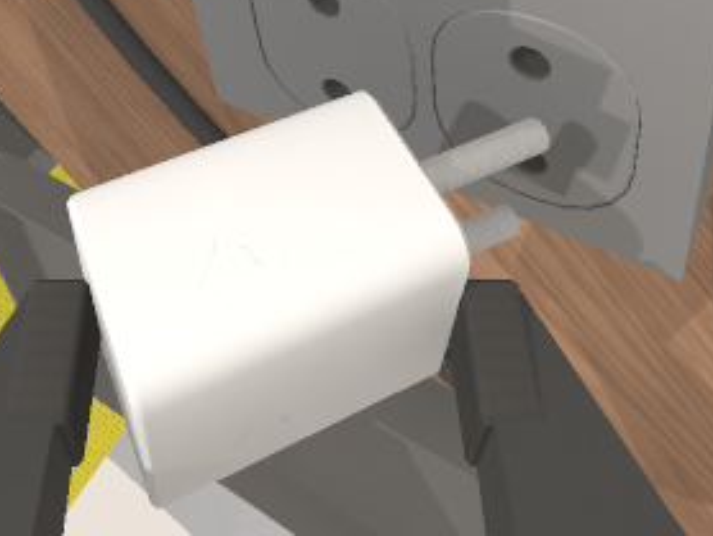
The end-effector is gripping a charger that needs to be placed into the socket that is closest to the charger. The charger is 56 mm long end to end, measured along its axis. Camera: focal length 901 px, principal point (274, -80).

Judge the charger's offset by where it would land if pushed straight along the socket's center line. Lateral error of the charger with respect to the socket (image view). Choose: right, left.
Right
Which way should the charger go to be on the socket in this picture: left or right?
left
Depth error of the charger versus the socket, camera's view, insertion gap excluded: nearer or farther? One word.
farther
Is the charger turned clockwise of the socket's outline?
Yes.
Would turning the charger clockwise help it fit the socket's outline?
No.
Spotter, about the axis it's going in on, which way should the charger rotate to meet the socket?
Counterclockwise
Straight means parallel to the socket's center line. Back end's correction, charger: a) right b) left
a
